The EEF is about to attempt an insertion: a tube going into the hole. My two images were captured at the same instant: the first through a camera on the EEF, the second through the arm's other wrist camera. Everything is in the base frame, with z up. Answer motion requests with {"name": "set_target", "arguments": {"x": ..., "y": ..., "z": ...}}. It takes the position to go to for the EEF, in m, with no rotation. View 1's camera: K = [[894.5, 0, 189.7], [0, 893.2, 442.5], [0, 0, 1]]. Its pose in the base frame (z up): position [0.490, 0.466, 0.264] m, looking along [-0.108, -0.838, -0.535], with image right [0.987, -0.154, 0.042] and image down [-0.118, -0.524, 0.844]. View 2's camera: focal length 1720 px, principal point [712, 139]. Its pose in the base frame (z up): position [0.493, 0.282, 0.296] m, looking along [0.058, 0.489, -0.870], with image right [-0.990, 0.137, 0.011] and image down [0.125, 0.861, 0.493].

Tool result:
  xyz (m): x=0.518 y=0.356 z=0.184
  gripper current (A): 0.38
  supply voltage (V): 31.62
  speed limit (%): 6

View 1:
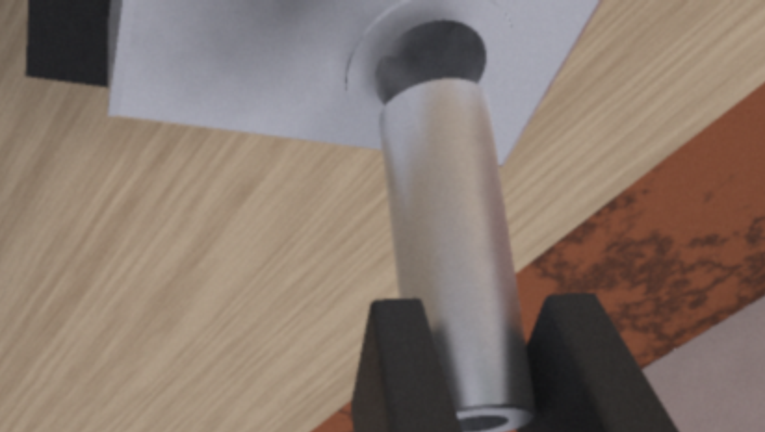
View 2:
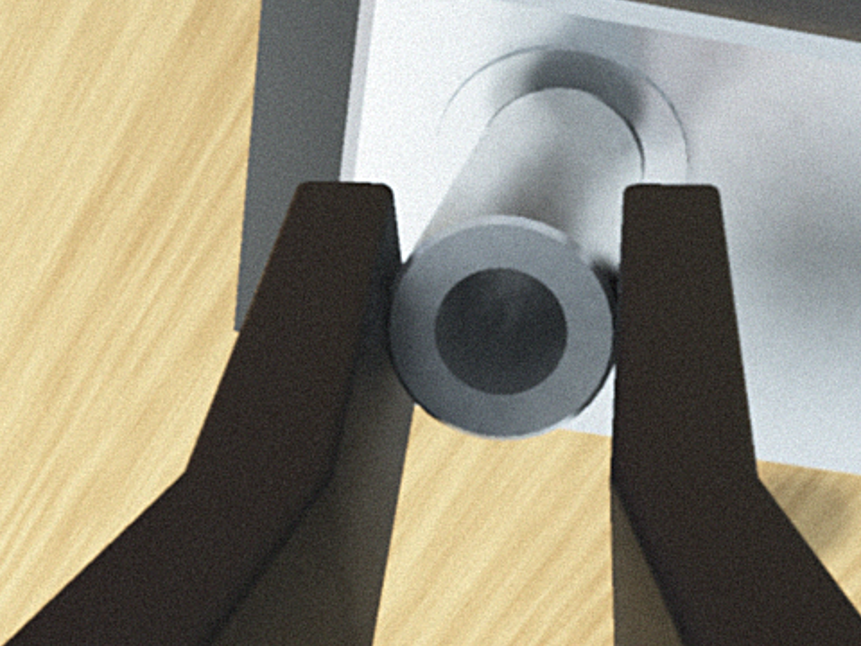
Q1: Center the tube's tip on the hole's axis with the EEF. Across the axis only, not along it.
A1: {"name": "set_target", "arguments": {"x": 0.519, "y": 0.359, "z": 0.184}}
